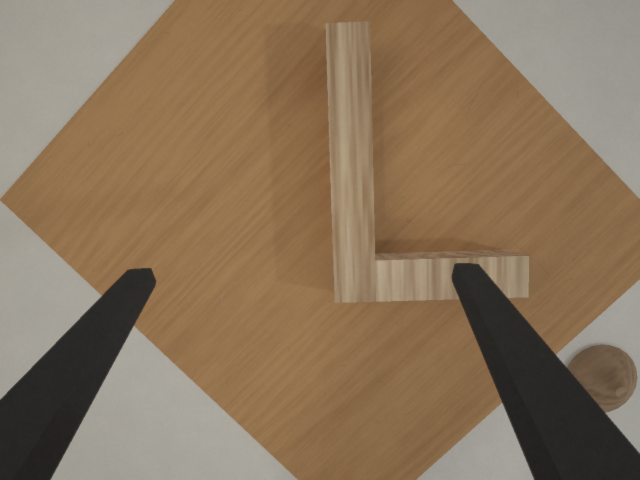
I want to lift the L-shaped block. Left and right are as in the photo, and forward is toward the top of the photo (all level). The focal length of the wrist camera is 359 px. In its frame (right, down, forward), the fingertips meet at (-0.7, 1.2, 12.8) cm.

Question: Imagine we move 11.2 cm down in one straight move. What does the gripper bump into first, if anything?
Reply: The L-shaped block

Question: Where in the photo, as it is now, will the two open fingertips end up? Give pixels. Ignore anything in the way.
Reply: (234, 243) and (394, 240)

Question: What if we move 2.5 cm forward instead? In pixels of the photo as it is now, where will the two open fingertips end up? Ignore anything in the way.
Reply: (150, 204) and (455, 198)

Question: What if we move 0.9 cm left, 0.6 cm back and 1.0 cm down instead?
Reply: (143, 285) and (418, 281)

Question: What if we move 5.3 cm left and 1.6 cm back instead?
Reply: (13, 315) and (303, 312)

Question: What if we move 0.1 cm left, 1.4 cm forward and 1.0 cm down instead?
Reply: (161, 233) and (441, 228)

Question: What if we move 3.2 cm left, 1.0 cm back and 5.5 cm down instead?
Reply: (144, 272) and (351, 269)

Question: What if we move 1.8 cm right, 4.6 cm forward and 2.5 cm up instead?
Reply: (166, 128) and (558, 118)
